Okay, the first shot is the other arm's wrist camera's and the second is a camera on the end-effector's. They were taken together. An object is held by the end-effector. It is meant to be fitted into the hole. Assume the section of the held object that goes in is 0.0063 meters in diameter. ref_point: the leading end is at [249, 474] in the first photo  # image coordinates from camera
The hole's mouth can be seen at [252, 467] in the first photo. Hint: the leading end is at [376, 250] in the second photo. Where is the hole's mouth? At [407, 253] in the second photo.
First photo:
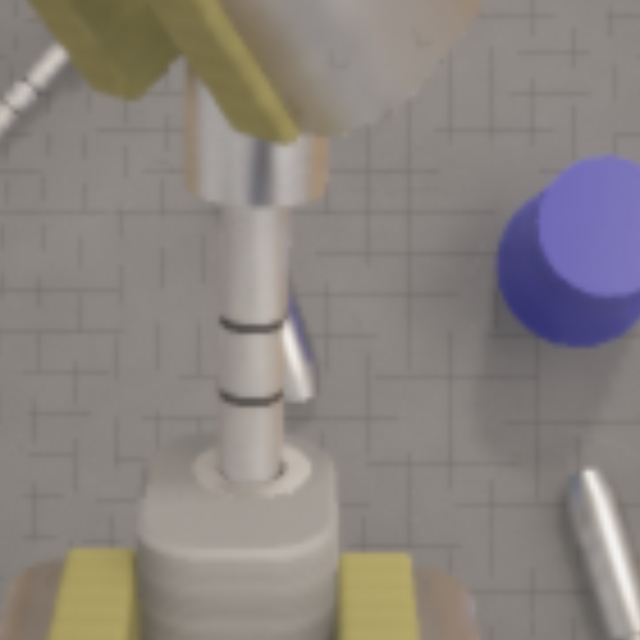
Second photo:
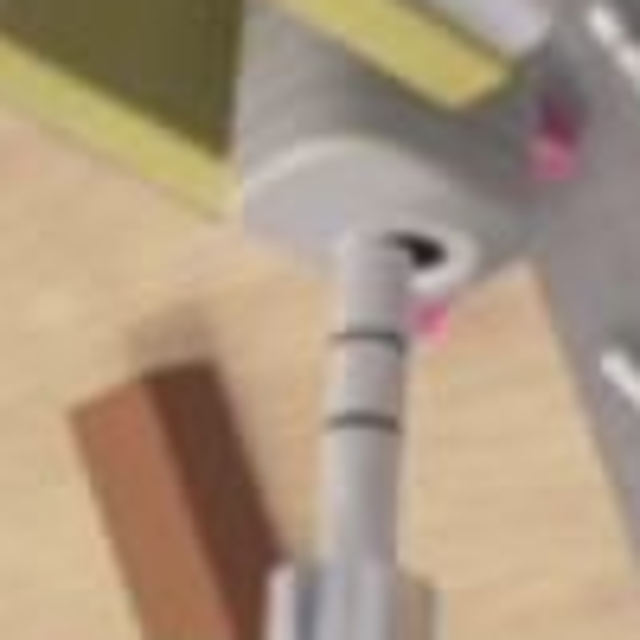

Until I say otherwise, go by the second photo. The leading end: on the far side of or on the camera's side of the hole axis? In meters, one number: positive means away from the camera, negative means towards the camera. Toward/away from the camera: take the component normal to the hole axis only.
-0.0024
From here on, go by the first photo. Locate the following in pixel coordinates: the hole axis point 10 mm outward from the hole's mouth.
[251, 378]
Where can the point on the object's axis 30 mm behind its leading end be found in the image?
[256, 184]
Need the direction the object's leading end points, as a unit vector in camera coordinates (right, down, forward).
[-0.03, 0.92, 0.39]
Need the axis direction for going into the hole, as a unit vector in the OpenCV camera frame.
[-0.01, 0.92, 0.38]
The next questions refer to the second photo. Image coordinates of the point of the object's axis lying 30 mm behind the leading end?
[353, 588]
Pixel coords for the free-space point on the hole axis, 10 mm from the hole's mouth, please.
[403, 358]
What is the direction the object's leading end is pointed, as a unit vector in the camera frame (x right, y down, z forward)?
[0.04, -0.88, 0.47]
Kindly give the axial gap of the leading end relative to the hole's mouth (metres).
0.0012 m
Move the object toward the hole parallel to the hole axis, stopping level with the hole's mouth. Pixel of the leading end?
[377, 237]
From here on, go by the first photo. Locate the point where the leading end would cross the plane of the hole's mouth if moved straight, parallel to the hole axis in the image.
[249, 484]
